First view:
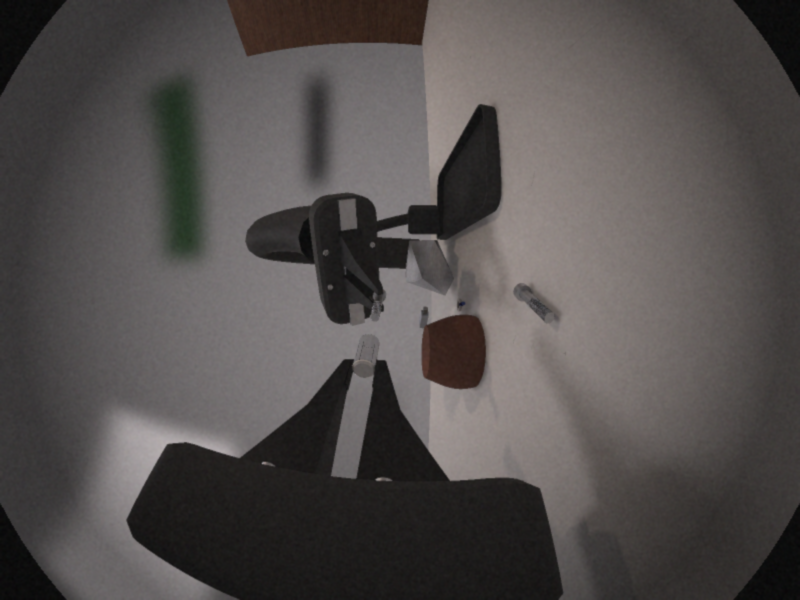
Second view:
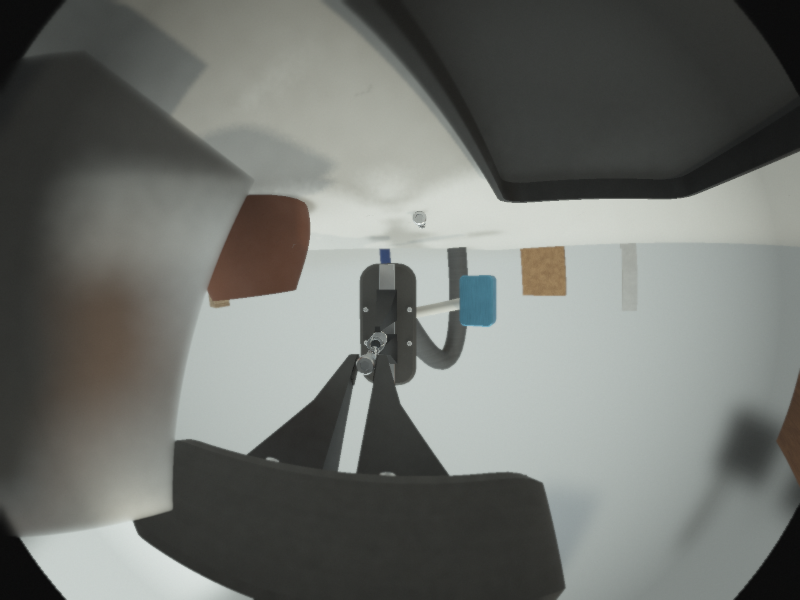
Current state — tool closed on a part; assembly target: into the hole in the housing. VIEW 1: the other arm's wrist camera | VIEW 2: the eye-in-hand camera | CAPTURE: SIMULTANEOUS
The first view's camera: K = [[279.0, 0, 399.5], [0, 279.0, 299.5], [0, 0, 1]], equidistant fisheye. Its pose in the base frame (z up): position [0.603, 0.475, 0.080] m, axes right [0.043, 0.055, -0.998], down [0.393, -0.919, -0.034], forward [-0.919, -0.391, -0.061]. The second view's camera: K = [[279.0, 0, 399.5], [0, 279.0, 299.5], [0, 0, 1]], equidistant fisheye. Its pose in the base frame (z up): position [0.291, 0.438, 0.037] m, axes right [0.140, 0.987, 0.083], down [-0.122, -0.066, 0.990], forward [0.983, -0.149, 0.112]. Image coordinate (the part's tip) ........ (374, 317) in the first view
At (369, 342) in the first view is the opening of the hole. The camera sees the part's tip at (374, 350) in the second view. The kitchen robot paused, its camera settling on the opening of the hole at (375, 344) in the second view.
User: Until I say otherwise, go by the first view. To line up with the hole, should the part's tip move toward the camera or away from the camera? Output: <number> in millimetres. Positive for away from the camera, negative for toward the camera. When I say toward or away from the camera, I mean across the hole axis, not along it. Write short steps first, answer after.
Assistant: The first view: tip at (374, 317), hole at (369, 342)
The second view: tip at (374, 350), hole at (375, 344)
Let g be the gap along the axis, d the offset away from the first view's camera, and s the offset to the right in the first view
s ≈ 0.1 mm
In the first view it looks 15.6 mm out along the axis: 0.62 g - 0.79 d = 15.6
In the second view it looks 3.2 mm out along the axis: 0.24 g + 0.73 d - 0.64 s = 3.2
Solving: g = 21.7 mm, d = -2.7 mm
Answer: 2.7
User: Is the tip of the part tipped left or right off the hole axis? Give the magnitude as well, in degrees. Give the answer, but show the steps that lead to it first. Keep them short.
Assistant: Tip at (374, 317)
30 mm back along its center line: (379, 295)
If it were straight, that would be at (379, 295)
The difference has a component of 0.0 px left
At about 1.39 px/mm, that's 0.0 / 1.39 = 0.0 mm
Its rear end leans asin(0.0 / 30) = 0° that way
Answer: 0°
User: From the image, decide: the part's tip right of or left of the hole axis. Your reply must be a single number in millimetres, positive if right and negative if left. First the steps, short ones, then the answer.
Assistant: Tip at (374, 317), hole at (369, 342)
Gap along the axis ≈ 21.9 mm
Pushed straight in, it lands at (370, 338)
Its miss has a component of 0.1 px right
Scale that way ≈ 1.77 px/mm
Offset = 0.1 / 1.77 = 0.1 mm
Answer: 0.1
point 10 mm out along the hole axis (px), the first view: (371, 332)
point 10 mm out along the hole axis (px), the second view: (373, 347)
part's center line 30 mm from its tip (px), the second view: (366, 364)
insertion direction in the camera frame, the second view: [0.05, -0.04, 1.00]
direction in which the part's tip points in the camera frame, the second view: [0.05, -0.04, 1.00]
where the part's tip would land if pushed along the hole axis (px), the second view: (379, 343)
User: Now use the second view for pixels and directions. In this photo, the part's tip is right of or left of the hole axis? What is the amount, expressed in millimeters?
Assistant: right, 2.7 mm
